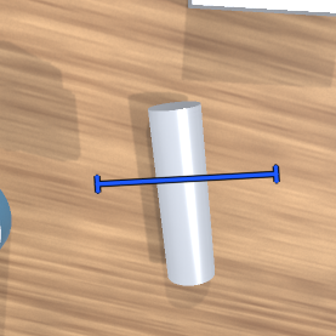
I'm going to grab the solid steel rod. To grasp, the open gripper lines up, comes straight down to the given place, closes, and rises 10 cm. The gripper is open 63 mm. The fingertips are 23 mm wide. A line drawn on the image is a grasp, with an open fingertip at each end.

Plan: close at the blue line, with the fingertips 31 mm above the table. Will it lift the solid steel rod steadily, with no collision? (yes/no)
no
